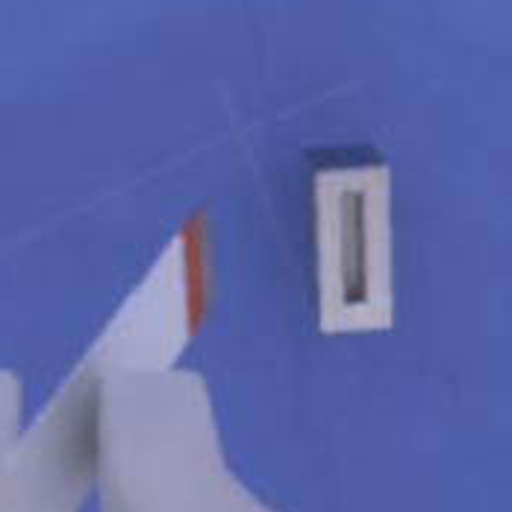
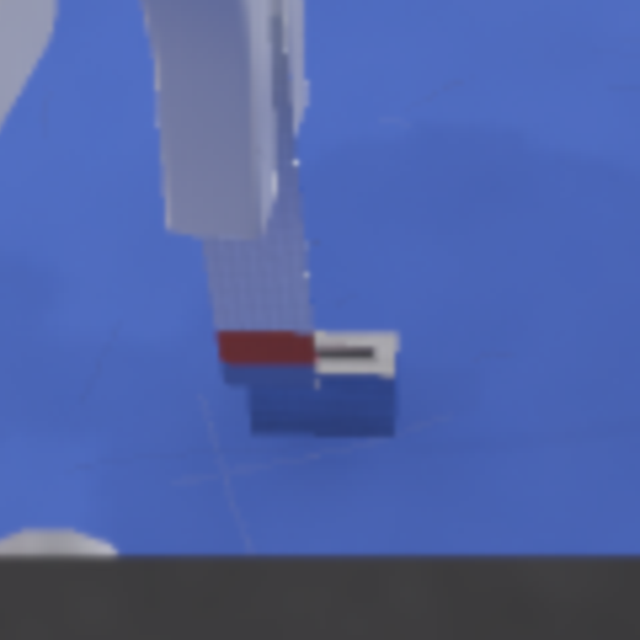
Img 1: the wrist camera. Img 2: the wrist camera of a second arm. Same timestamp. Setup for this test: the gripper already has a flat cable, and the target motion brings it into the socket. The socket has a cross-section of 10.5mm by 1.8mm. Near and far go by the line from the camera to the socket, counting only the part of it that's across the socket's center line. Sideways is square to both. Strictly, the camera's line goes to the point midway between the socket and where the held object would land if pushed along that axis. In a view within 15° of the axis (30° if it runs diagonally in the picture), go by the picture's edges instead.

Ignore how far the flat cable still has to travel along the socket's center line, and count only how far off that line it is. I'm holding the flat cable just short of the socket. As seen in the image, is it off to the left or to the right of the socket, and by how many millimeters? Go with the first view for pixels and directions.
To the left, 11.6 mm
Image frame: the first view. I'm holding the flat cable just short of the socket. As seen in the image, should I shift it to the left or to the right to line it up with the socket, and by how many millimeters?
To the right, 11.6 mm
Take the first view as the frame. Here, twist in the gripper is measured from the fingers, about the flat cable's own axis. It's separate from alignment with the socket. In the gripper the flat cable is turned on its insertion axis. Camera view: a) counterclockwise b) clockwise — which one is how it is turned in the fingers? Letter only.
a
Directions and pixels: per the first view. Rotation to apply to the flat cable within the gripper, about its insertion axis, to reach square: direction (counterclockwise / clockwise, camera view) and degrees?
clockwise, 5°
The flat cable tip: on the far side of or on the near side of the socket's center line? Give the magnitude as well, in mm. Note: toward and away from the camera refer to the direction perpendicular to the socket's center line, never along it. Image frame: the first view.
Near side, 7.9 mm
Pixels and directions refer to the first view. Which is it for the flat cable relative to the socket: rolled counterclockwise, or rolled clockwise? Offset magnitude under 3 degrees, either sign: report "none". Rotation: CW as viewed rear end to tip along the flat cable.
none
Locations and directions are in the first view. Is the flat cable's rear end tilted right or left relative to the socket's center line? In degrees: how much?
Left, 16 degrees
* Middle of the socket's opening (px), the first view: [354, 250]
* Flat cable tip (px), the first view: [209, 250]
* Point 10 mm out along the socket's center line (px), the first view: [372, 284]
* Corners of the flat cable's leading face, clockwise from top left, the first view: [203, 199], [208, 199], [214, 300], [209, 300]
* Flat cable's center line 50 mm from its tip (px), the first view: [45, 483]
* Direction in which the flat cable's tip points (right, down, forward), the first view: [0.29, -0.36, 0.89]
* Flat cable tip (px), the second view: [271, 384]
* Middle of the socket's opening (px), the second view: [323, 352]
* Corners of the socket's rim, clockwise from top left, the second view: [273, 345], [374, 347], [373, 359], [271, 356]
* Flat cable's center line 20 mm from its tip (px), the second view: [257, 271]
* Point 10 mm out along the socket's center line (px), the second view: [321, 278]
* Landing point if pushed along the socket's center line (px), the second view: [274, 443]
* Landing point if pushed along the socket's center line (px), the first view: [201, 225]
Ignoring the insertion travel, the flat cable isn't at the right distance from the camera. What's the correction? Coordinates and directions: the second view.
Move it farther from the camera.
